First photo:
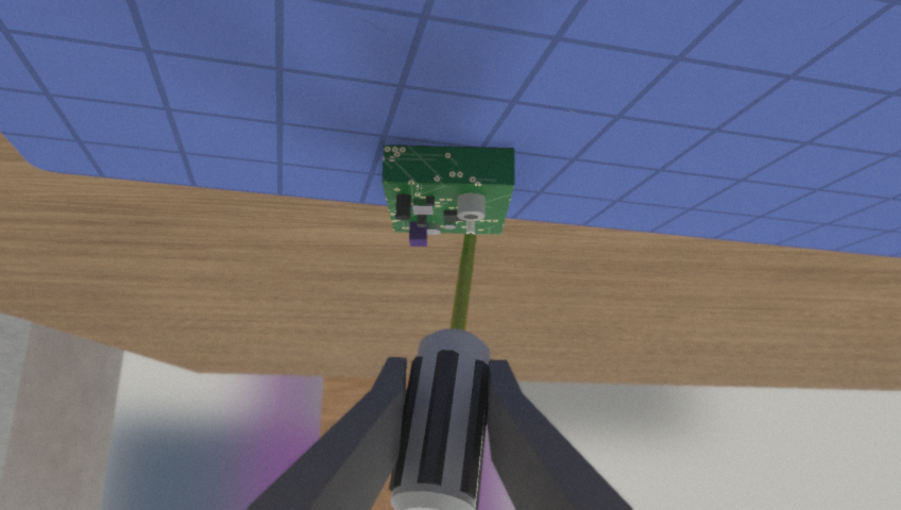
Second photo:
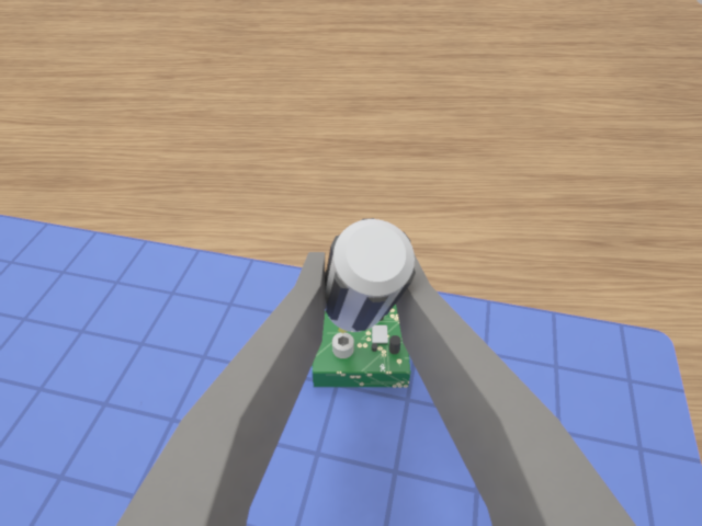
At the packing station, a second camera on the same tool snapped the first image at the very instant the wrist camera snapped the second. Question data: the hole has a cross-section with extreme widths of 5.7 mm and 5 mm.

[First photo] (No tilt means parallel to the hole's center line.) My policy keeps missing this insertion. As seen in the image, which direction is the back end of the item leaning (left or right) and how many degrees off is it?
Left, 5 degrees
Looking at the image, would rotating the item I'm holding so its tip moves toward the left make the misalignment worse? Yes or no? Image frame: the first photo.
No
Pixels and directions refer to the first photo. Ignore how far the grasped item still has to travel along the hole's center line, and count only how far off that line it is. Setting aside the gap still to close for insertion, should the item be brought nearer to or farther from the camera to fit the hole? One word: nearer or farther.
nearer
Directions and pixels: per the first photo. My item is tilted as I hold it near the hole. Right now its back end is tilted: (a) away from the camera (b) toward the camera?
b
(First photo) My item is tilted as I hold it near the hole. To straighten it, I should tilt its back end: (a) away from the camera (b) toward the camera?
a
